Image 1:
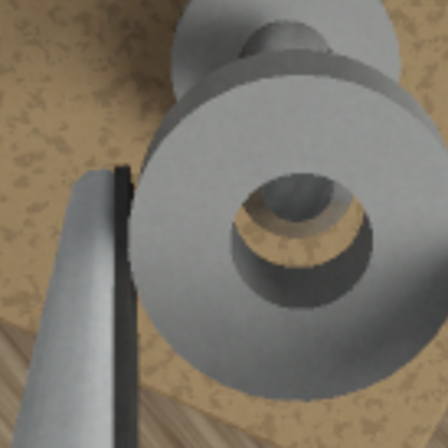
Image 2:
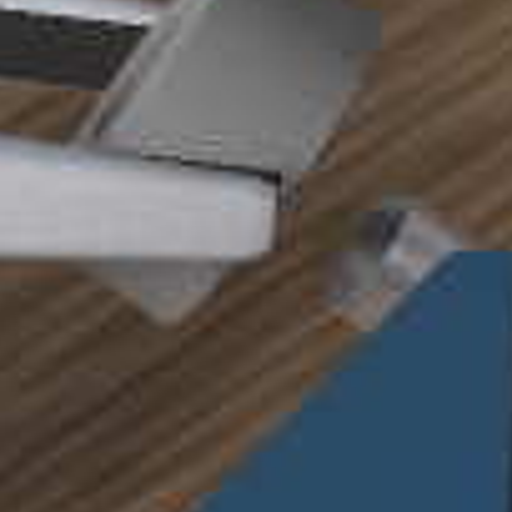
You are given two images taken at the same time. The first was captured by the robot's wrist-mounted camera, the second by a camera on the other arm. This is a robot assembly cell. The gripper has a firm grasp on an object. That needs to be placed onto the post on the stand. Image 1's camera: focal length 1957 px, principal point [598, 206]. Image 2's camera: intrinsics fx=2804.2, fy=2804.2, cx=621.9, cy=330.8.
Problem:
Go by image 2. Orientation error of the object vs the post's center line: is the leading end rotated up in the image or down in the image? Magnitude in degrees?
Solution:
0 degrees
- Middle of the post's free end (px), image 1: [297, 187]
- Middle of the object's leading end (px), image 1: [298, 204]
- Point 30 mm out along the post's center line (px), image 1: [306, 295]
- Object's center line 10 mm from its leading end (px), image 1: [301, 238]
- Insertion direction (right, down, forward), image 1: [-0.17, -0.24, 0.96]
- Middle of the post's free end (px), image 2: [347, 234]
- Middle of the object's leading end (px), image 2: [271, 175]
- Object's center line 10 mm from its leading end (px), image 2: [145, 86]
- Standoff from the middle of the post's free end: 0.6 cm
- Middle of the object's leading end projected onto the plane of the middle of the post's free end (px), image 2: [349, 232]
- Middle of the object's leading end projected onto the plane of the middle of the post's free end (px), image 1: [297, 184]
